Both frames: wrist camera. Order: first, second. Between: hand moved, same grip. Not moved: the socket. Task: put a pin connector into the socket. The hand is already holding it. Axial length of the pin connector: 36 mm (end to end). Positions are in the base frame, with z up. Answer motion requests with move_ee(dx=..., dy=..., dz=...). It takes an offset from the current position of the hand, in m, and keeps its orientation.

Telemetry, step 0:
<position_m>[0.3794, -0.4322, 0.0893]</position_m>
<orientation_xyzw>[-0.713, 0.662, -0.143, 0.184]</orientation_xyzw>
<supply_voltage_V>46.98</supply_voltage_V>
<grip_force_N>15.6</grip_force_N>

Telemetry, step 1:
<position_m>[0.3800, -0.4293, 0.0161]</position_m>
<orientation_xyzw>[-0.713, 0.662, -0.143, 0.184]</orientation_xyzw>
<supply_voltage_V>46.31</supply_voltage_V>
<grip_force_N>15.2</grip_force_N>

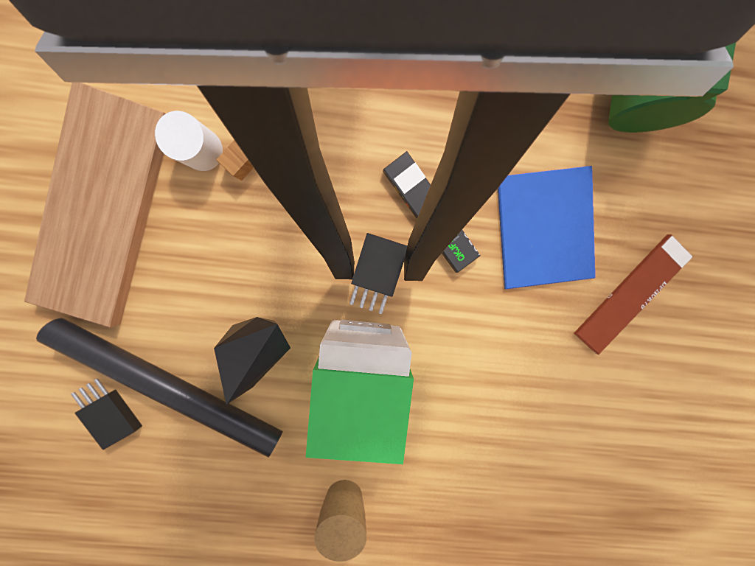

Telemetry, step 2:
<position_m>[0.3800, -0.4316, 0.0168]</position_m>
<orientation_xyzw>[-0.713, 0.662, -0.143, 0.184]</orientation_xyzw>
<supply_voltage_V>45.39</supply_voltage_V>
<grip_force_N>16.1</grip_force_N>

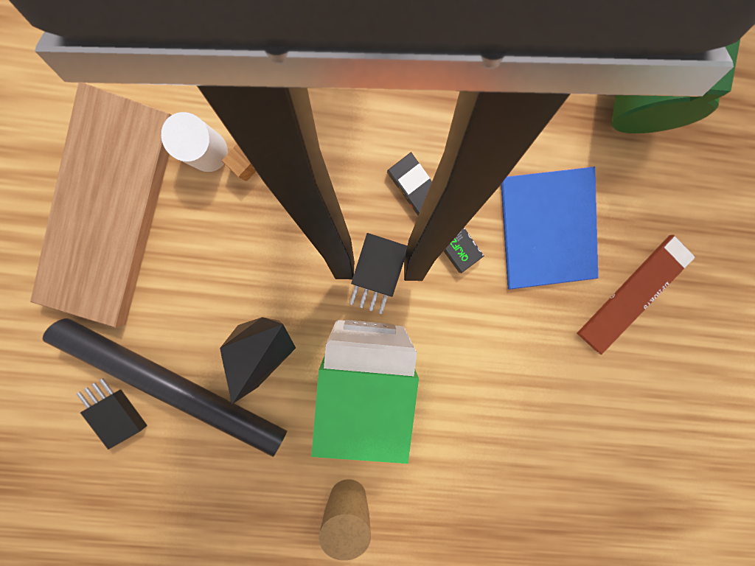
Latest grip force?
16.1 N
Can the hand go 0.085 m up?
move_ee(dx=0.0000, dy=0.0000, dz=0.0850)
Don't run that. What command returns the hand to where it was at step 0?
move_ee(dx=-0.0006, dy=-0.0006, dz=0.0725)
